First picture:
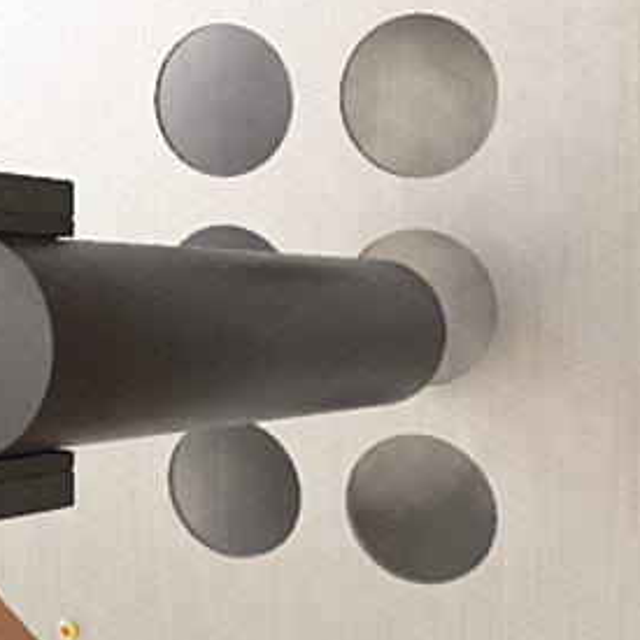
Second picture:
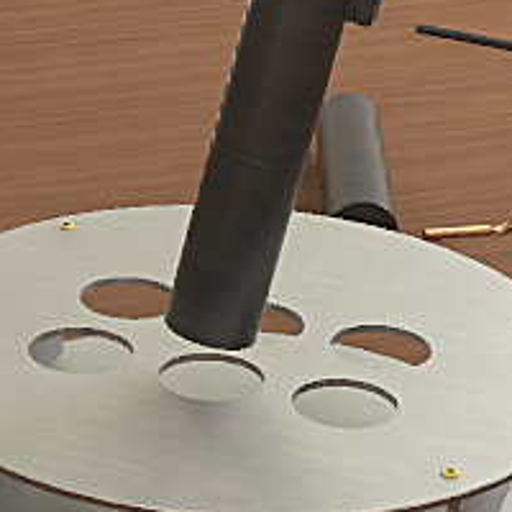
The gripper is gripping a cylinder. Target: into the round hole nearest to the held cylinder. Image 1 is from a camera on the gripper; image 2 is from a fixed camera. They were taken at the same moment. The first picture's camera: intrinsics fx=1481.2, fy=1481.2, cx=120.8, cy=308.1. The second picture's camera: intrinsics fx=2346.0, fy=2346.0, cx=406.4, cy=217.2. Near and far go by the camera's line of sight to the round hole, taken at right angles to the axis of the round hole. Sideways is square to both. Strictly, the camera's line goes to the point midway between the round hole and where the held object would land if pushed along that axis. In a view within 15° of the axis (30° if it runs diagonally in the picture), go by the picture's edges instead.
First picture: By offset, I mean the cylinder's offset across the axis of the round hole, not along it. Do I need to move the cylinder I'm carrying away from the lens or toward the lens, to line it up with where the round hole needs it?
I need to move it toward the lens.
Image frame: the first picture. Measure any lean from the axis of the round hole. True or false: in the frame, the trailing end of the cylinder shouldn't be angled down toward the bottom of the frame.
False
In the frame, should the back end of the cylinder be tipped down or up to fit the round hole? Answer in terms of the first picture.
down
